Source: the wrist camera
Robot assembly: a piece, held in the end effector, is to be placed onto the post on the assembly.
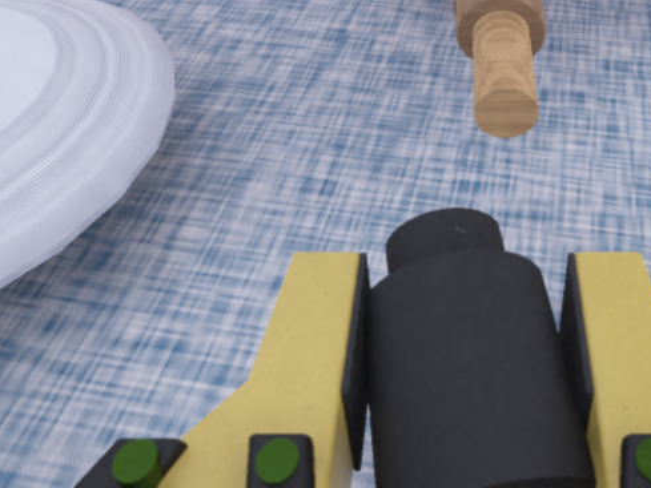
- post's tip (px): [506, 114]
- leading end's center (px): [443, 239]
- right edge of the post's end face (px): [538, 113]
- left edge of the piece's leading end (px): [385, 249]
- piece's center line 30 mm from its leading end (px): [480, 453]
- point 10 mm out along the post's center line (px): [508, 152]
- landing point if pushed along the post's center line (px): [447, 112]
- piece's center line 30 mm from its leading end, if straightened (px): [436, 441]

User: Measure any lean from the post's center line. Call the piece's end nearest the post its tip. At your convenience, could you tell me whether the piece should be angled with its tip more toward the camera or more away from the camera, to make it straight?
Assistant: Away

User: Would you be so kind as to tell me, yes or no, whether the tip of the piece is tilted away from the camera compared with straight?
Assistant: No

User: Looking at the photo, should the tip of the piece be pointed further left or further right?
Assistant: It should be pointed further right.

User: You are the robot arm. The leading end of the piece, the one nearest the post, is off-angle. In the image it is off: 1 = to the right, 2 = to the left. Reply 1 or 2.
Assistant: 2
